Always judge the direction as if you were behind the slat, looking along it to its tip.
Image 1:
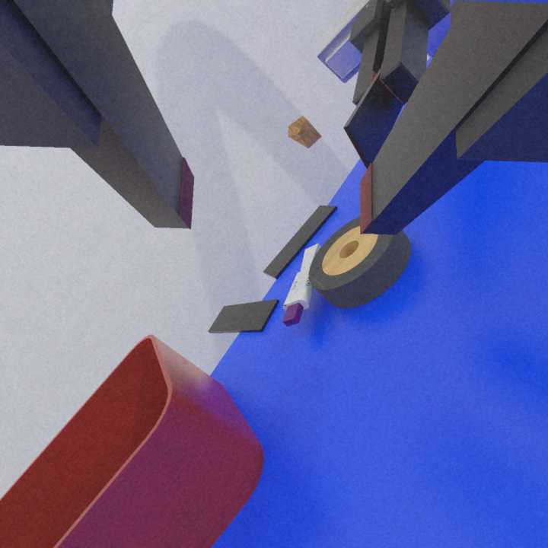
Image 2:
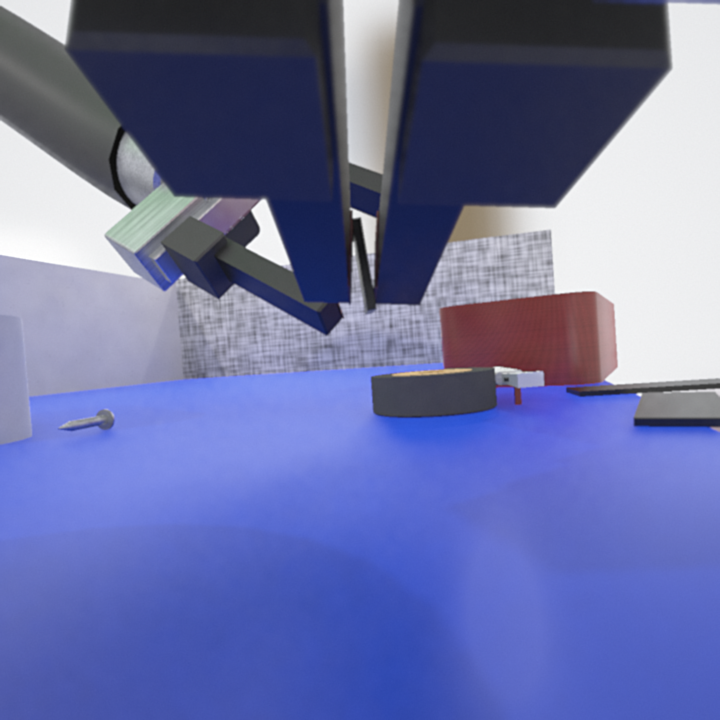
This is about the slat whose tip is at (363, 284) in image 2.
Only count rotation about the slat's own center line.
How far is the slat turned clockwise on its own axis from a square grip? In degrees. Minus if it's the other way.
-12
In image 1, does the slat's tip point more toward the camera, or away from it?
toward
